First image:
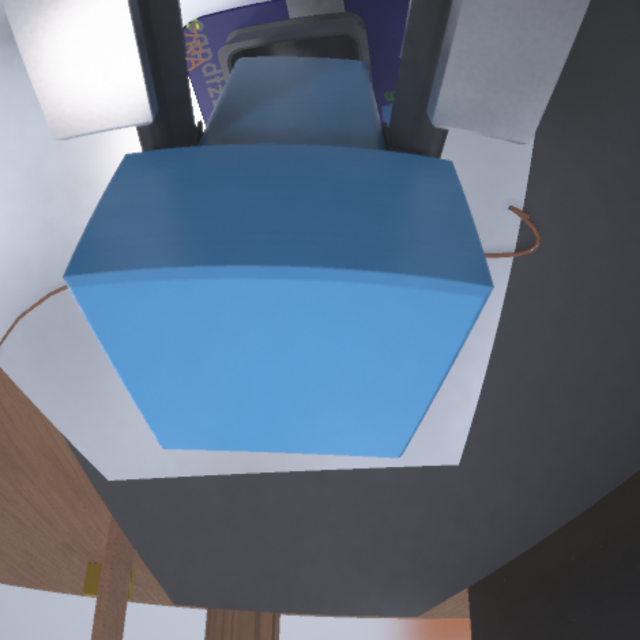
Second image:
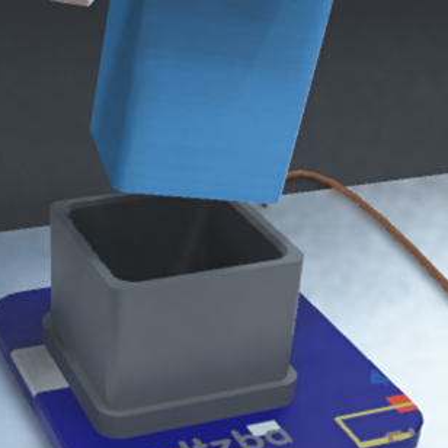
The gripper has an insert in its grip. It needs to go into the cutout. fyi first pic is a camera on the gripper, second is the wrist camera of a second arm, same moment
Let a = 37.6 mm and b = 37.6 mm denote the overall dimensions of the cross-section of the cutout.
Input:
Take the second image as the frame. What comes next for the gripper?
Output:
Swing the insert's back end 8° left, pivoting on its tip. Twist it 11° counterclockwise, as seen from its back end. Then guide it straight in.
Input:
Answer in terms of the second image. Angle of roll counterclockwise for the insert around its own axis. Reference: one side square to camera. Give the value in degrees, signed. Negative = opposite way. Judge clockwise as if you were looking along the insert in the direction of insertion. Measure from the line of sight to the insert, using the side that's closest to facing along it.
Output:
16
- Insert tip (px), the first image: [299, 110]
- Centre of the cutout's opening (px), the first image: [301, 94]
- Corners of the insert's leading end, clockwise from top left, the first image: [234, 57], [368, 61], [355, 161], [241, 157]
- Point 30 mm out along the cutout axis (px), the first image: [299, 121]
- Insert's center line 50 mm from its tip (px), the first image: [291, 203]
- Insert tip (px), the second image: [181, 163]
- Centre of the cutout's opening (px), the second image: [172, 229]
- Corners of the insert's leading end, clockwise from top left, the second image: [88, 125], [239, 138], [282, 204], [113, 191]
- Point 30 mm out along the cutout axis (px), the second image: [180, 93]
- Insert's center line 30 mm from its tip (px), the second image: [211, 17]
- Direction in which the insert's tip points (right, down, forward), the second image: [-0.14, 0.81, 0.58]
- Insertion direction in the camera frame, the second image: [0.00, 0.81, 0.59]
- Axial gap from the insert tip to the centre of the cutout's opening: 15.3 mm
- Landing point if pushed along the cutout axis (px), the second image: [176, 229]
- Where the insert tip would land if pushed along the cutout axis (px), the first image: [301, 97]
